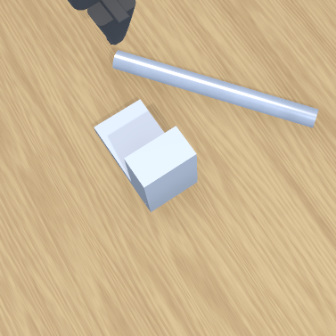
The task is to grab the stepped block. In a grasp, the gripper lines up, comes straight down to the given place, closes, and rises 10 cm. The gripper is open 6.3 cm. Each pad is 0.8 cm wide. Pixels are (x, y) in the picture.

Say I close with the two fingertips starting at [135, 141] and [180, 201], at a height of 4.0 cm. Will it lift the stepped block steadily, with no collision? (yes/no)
yes
